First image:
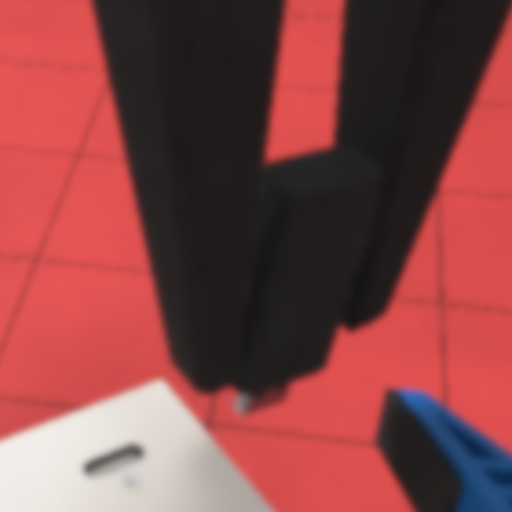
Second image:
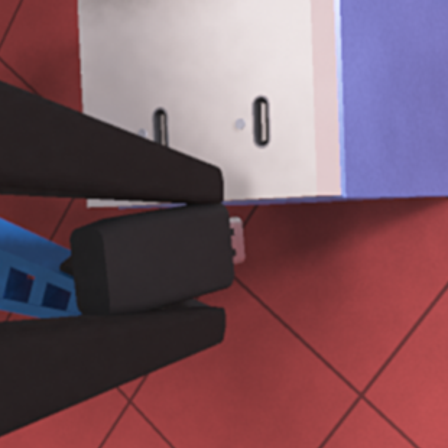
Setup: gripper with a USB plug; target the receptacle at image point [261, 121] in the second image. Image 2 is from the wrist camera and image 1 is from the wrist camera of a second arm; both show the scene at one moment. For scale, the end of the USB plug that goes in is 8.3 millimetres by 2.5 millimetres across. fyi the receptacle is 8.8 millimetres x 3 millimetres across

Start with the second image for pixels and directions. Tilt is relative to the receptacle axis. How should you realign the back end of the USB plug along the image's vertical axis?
Tilt it up

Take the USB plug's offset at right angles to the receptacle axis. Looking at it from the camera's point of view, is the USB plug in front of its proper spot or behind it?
behind

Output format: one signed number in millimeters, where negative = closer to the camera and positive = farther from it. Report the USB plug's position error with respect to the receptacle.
2.2

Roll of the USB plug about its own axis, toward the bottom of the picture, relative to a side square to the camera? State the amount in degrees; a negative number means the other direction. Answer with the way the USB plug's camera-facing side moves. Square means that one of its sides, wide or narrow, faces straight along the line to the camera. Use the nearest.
9.5

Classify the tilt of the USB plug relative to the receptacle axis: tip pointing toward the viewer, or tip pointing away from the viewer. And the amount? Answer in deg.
4.1° toward
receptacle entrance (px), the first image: (113, 460)
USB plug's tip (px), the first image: (260, 403)
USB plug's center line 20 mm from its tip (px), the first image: (291, 290)
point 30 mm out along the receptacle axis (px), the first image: (109, 282)
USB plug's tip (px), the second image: (238, 239)
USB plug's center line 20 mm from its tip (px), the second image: (167, 255)
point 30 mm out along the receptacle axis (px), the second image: (162, 110)
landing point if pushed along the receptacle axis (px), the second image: (249, 238)
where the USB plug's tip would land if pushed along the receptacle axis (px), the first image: (258, 422)

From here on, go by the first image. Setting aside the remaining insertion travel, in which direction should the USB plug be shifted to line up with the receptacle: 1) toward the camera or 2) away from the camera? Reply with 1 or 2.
1

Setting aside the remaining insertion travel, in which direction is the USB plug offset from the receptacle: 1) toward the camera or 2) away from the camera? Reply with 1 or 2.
2

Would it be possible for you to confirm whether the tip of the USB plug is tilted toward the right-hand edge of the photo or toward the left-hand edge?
It is tilted toward the left-hand edge.

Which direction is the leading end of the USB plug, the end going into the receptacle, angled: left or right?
left
